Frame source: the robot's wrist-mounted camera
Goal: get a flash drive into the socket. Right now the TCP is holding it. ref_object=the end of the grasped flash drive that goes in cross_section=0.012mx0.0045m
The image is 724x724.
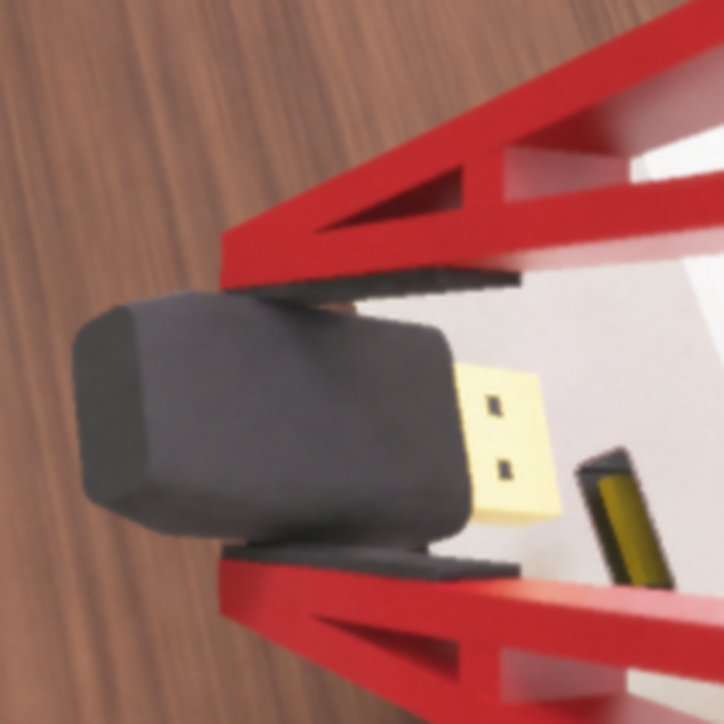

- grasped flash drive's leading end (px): (529, 451)
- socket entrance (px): (624, 528)
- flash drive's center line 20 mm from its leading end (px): (339, 430)
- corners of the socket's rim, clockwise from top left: (576, 469), (624, 447), (675, 591), (623, 608)
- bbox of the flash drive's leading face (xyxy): [496, 373, 564, 528]
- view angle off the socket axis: 37.7 deg
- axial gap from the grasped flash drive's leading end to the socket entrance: 11.4 mm
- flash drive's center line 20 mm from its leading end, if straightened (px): (343, 452)
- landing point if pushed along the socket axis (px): (624, 450)
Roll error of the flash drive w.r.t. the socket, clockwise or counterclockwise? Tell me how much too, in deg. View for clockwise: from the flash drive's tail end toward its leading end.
5.9 deg clockwise
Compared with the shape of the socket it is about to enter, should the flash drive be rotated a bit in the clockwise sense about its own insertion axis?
No
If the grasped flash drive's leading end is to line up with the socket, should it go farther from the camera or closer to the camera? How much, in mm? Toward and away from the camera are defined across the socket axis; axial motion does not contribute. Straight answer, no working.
0.3 mm farther
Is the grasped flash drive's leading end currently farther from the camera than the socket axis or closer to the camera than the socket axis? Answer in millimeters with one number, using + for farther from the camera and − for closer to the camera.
-0.3
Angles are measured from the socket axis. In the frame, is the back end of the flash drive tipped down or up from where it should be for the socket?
up
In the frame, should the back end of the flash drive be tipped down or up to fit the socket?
down
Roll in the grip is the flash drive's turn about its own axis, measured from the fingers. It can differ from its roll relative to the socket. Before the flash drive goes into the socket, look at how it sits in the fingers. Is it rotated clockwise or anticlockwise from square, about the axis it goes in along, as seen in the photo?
It's rotated anticlockwise from square.
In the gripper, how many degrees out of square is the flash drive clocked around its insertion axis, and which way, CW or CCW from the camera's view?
16.5° CCW
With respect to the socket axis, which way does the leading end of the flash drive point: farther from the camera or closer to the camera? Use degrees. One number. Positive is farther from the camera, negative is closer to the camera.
-1.4
